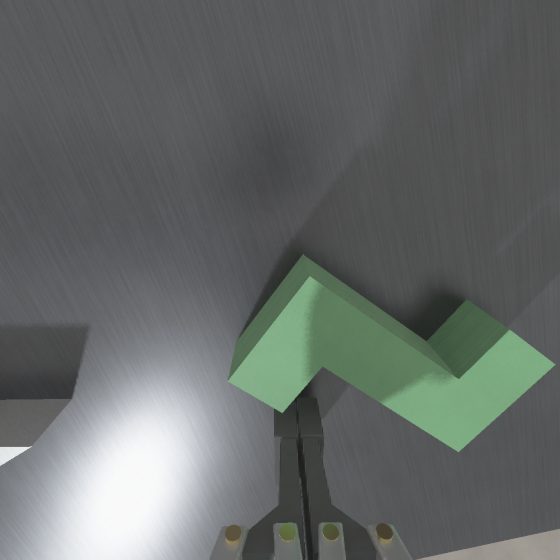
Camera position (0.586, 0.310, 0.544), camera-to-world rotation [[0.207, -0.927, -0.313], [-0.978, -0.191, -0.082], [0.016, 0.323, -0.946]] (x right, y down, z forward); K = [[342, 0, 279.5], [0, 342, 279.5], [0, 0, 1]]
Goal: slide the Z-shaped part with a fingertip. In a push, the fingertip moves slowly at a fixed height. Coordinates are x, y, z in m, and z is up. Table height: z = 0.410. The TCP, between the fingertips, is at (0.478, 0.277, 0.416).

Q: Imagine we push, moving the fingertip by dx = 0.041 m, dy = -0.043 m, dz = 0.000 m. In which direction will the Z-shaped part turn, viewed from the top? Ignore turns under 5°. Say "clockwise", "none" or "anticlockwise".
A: anticlockwise

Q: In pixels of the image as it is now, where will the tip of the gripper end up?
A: (411, 360)

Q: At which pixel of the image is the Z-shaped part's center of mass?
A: (380, 352)

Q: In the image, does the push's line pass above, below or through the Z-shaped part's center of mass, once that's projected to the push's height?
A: Below it
